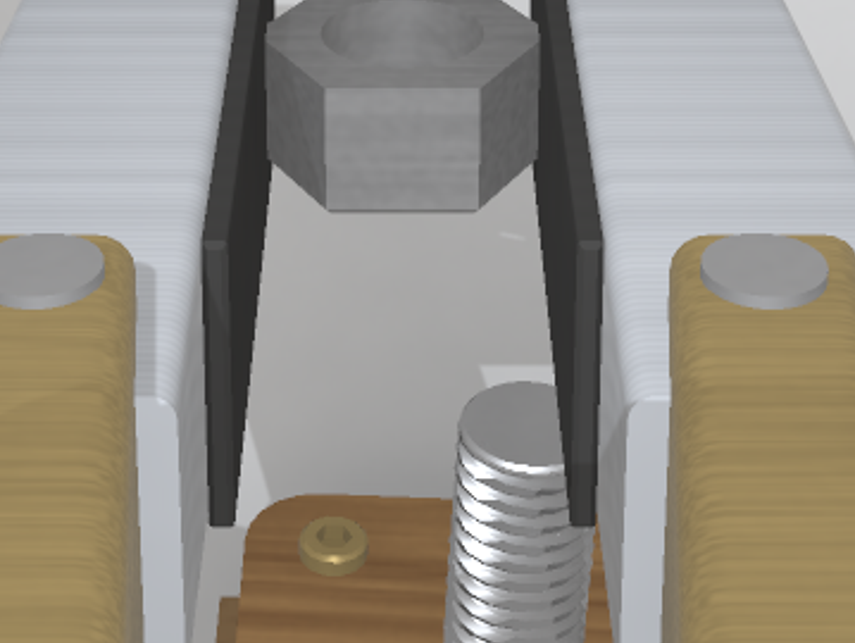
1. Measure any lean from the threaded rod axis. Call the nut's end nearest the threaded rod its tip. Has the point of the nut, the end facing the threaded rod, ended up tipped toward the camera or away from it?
Toward the camera

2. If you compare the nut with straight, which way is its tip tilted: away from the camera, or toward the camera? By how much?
Toward the camera, 4 degrees

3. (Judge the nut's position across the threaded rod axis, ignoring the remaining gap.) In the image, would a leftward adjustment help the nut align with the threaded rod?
No

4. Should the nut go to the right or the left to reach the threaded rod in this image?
The right

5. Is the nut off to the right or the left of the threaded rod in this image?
The left

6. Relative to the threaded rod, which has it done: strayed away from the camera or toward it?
toward

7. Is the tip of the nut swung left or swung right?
It's swung right.

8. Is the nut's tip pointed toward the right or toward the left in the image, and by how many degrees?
Toward the right, 3°
